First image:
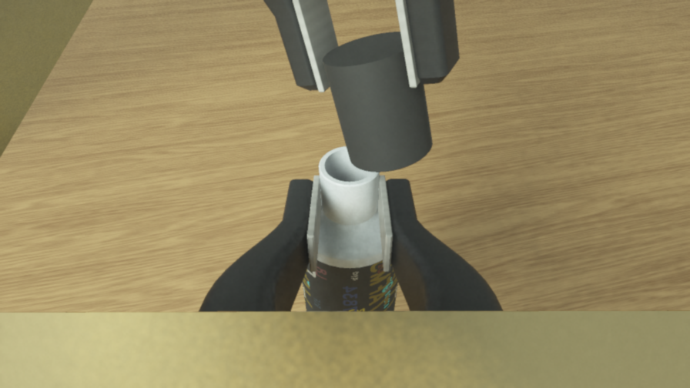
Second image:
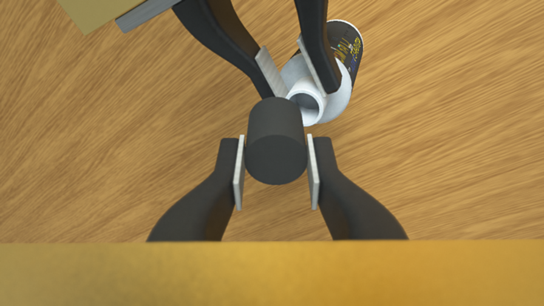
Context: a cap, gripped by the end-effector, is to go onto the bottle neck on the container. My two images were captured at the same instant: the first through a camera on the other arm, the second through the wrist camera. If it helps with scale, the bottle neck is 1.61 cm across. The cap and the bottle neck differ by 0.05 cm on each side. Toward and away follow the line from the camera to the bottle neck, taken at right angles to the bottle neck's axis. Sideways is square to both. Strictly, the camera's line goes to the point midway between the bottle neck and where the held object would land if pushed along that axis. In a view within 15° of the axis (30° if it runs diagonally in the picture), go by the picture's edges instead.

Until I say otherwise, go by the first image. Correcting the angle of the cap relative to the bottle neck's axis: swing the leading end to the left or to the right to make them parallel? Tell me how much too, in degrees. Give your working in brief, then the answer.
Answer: Leading end at [390, 149]
20 mm back along its center line: [374, 74]
If it were straight, that would be at [396, 79]
The difference has a component of 21.4 px to the left
At about 4.46 px/mm, that's 21.4 / 4.46 = 4.8 mm
Its back end leans asin(4.8 / 20) = 14° that way, so its leading end points to the right
So: Left, 14 deg
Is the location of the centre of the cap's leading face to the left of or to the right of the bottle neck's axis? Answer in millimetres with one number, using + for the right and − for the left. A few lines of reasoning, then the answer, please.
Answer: Leading end at [390, 149], bottle neck at [349, 164]
Gap along the axis ≈ 5.2 mm
Pushed straight on, it lands at [389, 165]
Its miss has a component of 39.8 px to the right
Scale that way ≈ 3.82 px/mm
Offset = 39.8 / 3.82 = 10.4 mm
So: 10.4
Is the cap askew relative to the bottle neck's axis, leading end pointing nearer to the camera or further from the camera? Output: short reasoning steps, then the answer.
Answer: If it were straight, the cap would be seen about 51° from end-on
It's seen about 62° from end-on
Its back end leans 62 - 51 = 11° further from the camera, so its leading end points nearer to the camera
So: Nearer
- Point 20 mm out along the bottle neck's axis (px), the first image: [349, 99]
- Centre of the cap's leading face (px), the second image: [275, 120]
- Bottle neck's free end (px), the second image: [302, 108]
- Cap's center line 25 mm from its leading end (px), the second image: [275, 159]
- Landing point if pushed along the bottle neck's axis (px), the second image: [279, 115]
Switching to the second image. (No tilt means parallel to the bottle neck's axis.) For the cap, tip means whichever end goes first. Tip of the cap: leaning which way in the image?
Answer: Left
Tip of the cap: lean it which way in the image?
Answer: Right
